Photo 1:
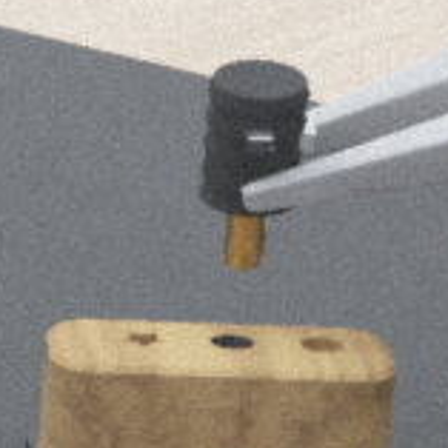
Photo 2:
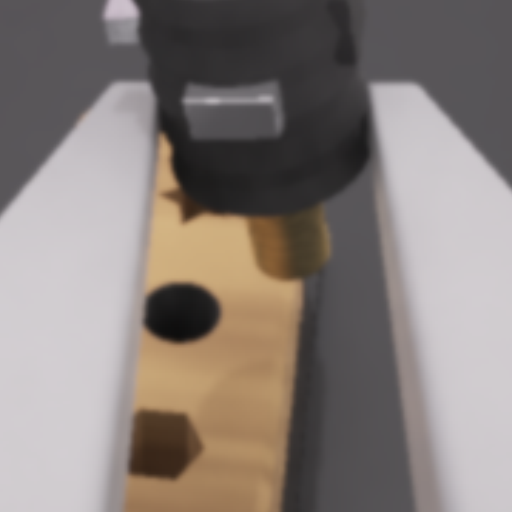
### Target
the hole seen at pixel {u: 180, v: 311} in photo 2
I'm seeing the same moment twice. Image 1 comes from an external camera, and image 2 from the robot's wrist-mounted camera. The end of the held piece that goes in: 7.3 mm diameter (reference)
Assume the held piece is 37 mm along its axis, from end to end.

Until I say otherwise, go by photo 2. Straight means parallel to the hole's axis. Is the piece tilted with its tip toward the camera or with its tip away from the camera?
It's tilted 2.1° with its tip toward the camera.
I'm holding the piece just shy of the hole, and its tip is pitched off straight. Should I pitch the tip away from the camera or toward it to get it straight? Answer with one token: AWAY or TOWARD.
AWAY
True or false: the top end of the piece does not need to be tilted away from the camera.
True
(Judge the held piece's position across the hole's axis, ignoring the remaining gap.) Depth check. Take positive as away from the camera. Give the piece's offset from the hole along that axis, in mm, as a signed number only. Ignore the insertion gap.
-3.0
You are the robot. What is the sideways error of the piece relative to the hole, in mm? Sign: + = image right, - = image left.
+10.9 mm
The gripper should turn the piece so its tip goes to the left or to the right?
So the tip goes to the left.
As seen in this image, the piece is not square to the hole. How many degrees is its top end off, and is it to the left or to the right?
9.1 degrees, to the left
